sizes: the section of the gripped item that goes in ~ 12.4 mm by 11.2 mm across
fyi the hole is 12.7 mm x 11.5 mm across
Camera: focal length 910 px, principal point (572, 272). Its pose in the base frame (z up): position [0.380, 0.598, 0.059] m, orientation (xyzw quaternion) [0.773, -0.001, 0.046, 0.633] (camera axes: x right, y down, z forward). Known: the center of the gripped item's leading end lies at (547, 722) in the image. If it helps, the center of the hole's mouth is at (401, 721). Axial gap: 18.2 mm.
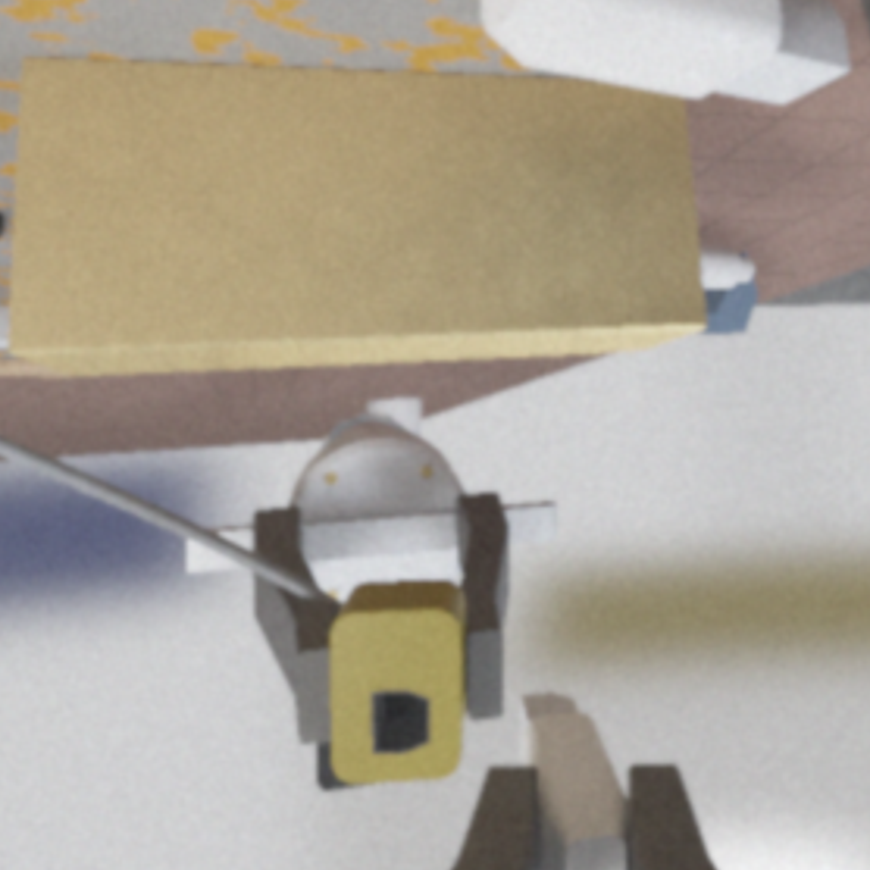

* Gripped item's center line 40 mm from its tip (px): (586, 847)
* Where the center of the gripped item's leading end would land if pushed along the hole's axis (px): (543, 680)
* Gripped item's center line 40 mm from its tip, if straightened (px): (558, 849)

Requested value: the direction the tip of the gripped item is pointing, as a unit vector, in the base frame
[-0.11, -0.97, -0.22]

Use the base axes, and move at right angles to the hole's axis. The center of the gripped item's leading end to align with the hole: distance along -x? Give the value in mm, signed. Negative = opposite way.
+32.0

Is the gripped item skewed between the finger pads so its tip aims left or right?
Left

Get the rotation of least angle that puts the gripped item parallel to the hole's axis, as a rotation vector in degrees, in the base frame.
[0, -1, 6]

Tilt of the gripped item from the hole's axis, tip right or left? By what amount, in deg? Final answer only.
Left, 6 deg

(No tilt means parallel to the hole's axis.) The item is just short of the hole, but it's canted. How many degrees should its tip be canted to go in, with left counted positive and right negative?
-6°

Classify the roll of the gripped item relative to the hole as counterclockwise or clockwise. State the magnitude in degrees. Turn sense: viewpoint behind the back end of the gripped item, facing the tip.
0 deg

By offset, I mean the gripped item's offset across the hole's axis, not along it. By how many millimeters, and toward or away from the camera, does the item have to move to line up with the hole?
10.6 mm away from the camera.
